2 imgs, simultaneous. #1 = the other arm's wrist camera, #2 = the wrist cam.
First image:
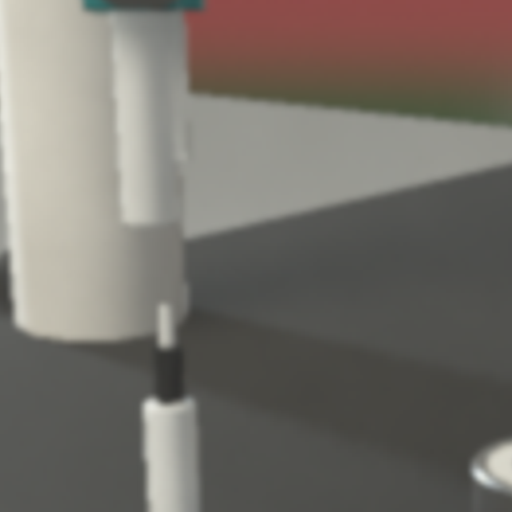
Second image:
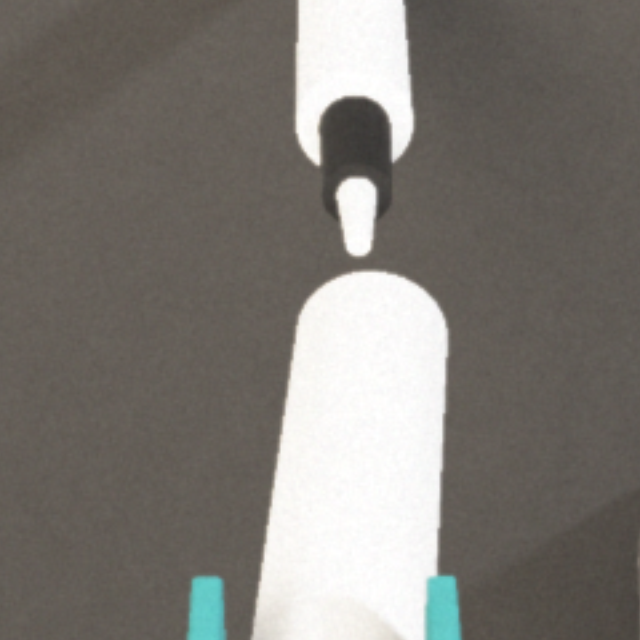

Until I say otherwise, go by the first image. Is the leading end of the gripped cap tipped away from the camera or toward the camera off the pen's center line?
Away
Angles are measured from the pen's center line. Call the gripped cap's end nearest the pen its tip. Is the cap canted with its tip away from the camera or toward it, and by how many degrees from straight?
Tip away from the camera, 4.3°
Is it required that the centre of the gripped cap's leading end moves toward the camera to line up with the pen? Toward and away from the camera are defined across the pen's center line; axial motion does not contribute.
Yes
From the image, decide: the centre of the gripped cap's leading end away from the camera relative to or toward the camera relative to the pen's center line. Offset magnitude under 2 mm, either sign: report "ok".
ok
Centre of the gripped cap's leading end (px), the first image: (151, 221)
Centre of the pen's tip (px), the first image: (165, 304)
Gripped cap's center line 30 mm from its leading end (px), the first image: (143, 61)
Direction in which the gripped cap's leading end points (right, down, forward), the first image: [0.00, 0.95, 0.31]
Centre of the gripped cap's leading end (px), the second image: (372, 334)
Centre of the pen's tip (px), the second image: (358, 244)
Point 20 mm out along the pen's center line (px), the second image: (363, 388)
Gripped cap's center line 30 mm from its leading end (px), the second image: (346, 604)
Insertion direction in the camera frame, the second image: [0.00, -0.63, 0.77]
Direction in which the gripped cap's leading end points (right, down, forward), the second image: [0.07, -0.64, 0.77]
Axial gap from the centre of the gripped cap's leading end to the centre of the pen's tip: 16 mm
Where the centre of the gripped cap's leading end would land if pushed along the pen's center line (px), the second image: (367, 221)
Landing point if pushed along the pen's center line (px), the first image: (155, 304)
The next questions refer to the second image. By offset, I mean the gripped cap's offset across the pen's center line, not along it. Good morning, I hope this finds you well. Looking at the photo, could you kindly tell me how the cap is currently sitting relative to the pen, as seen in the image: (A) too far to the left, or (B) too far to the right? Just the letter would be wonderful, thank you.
B
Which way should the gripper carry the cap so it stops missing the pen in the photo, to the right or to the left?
It should carry it to the left.
